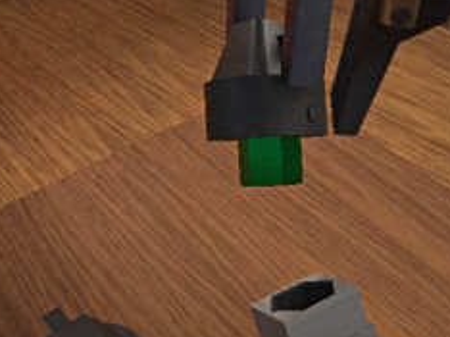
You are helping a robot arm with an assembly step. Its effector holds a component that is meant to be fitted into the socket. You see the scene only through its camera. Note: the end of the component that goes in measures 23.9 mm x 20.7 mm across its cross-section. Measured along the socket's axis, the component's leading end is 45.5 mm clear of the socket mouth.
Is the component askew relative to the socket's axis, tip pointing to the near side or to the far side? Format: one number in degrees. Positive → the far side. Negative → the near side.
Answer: -8
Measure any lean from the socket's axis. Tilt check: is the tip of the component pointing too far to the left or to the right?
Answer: left
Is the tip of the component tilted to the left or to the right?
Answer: The tip is tilted to the left.
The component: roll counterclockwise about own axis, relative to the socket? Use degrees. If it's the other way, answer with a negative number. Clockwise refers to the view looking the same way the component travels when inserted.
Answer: 23
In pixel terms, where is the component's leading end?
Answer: (271, 185)
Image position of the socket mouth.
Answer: (301, 295)
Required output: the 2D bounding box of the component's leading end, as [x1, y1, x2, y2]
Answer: [242, 183, 300, 187]
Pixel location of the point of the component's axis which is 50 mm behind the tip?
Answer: (263, 51)
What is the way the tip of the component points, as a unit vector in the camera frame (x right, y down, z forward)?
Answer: [0.06, 1.00, 0.07]
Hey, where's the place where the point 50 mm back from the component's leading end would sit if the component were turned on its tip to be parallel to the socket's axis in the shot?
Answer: (229, 55)
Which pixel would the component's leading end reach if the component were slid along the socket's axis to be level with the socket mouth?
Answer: (304, 294)
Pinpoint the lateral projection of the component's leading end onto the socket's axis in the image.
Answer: (268, 185)
